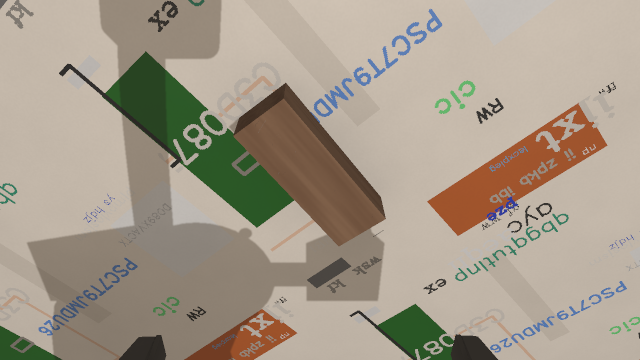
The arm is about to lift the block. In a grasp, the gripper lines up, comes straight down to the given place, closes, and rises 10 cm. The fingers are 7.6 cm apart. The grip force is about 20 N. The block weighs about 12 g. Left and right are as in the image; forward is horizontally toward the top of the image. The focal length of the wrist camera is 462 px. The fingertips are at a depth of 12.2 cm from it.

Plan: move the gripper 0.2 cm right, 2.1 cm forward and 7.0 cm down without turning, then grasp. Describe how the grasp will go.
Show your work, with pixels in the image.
Open fingertips: [211, 148] and [418, 149]
Their height above the table: 0.3 cm
Way in: clear.
The fingers overlap it by 1.1 cm from their tips.
Width at the pads: 3.0 cm
Once gripped, the pads press on it about 10° from head-on.
Weight: about 12 g
Center of mass: [313, 169], 0.8 cm horizontally from the middle of where it's gripped
The pads can hold that.
Answer: It's held firmly, and lifts cleanly.
